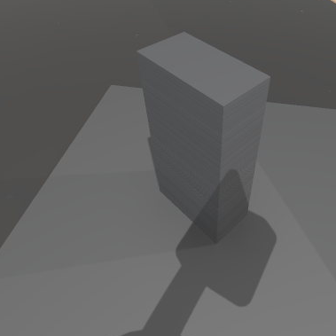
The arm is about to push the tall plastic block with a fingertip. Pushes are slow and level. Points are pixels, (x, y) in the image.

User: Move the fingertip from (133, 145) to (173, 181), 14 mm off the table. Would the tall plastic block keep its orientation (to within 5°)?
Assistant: No
